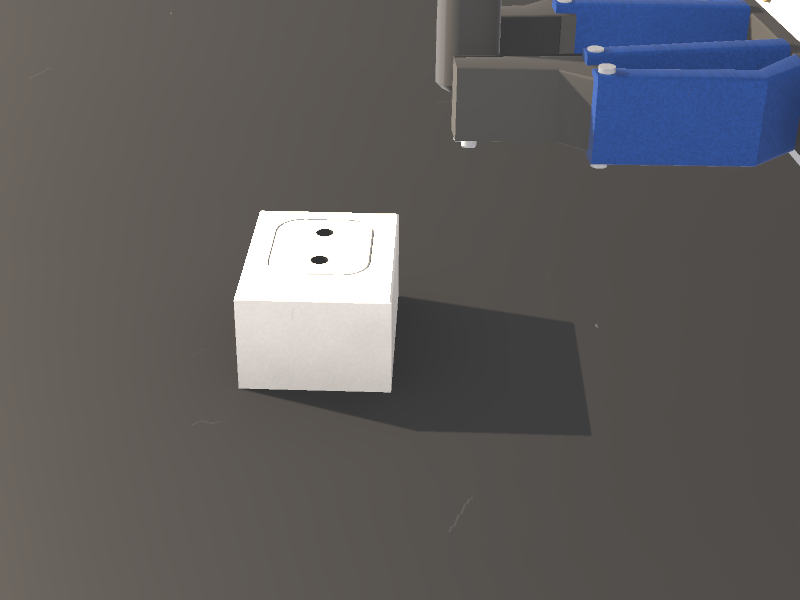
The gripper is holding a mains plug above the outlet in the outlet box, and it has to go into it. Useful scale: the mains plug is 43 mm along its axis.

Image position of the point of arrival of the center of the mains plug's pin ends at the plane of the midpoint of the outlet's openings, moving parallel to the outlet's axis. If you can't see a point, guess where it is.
(460, 251)
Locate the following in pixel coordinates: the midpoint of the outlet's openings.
(322, 245)
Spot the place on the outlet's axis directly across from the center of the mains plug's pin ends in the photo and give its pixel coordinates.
(319, 138)
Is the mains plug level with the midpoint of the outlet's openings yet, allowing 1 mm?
No
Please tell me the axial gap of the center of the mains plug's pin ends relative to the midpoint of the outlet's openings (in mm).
35 mm
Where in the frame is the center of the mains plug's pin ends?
(464, 144)
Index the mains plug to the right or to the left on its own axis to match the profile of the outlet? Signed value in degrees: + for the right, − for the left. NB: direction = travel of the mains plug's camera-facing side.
-6.2
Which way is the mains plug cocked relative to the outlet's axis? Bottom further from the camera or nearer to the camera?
Nearer
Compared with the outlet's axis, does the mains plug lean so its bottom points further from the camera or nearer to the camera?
Nearer
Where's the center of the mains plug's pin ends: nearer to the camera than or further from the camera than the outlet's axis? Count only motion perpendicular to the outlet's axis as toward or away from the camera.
Nearer
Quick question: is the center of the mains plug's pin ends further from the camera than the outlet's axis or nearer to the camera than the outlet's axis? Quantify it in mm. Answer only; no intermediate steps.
Nearer, 3 mm
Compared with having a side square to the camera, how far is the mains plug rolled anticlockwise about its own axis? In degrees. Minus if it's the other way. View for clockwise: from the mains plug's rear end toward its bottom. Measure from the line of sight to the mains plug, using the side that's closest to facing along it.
7.2
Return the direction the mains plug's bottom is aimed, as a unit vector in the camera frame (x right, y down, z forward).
[-0.02, 0.98, 0.21]
